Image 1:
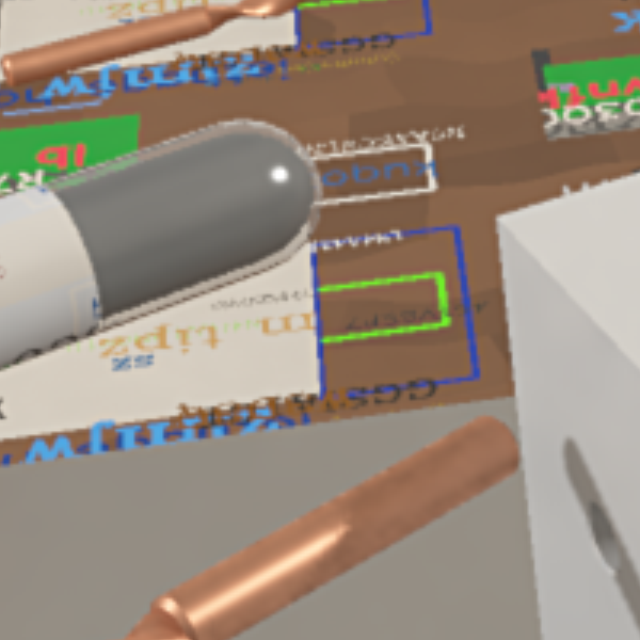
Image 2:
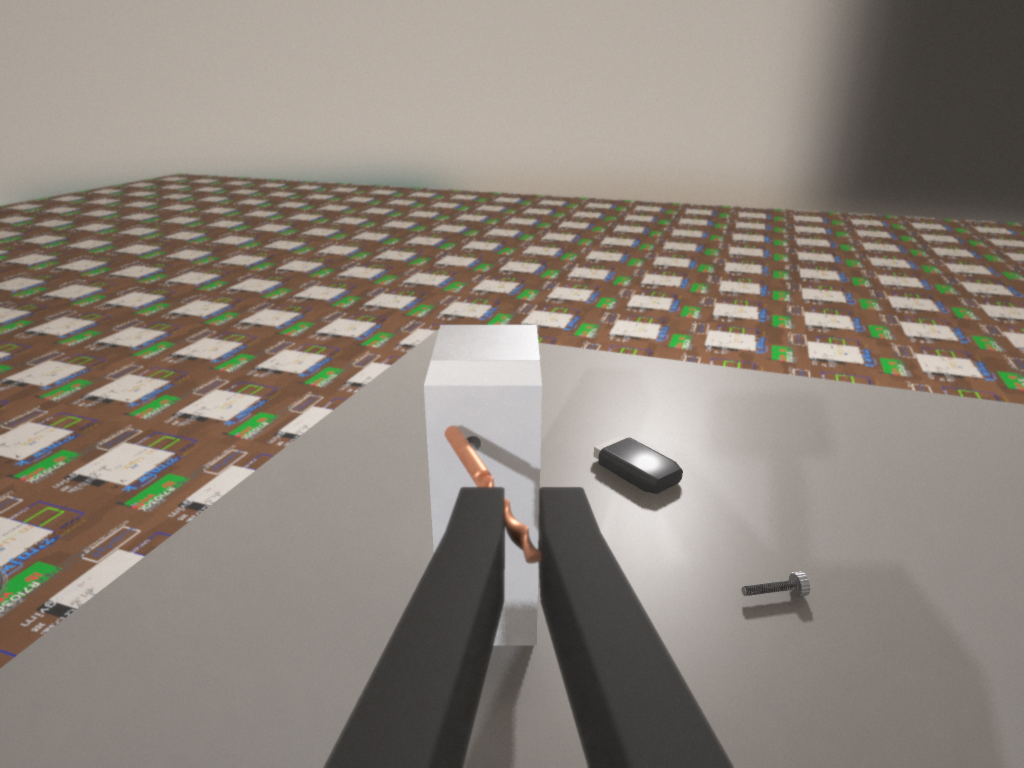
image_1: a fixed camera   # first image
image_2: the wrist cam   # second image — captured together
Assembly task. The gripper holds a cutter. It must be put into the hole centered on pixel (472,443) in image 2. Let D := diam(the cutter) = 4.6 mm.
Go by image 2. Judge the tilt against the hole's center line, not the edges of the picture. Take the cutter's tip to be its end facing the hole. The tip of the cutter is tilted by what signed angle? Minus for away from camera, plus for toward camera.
-6.4°

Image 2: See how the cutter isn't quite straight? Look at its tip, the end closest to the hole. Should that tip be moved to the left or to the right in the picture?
Right

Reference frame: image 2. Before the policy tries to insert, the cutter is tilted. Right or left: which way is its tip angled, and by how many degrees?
Left, 19.6 degrees

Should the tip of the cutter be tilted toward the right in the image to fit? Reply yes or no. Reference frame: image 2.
yes

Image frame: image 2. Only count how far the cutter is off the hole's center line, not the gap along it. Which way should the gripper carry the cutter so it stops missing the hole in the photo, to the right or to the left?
It should carry it to the right.

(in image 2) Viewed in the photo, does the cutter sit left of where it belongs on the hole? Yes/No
Yes

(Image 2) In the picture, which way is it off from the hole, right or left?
left

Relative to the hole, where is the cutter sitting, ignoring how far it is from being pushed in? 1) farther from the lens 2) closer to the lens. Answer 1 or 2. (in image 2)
2
